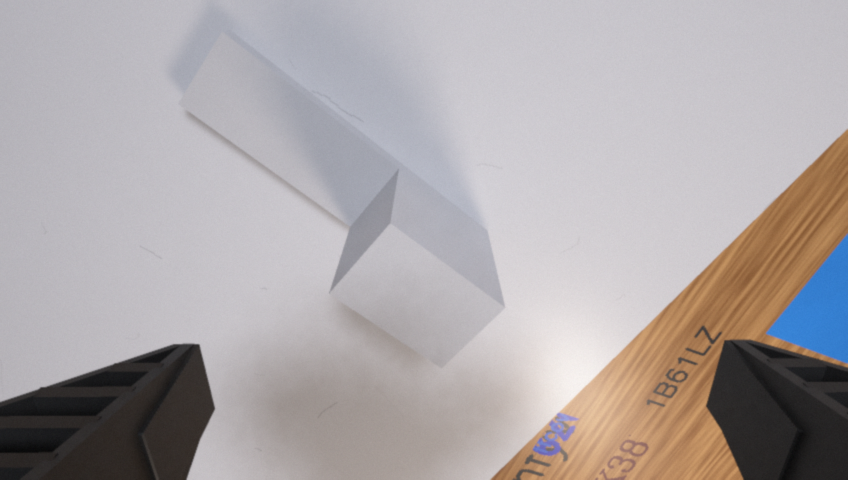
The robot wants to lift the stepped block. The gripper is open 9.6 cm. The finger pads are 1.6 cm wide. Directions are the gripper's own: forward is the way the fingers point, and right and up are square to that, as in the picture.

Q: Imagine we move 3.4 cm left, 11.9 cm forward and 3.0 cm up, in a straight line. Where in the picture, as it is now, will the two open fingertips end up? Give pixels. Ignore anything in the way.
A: (219, 95) and (482, 91)

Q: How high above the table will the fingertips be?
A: 4.2 cm

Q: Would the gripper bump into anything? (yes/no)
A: no
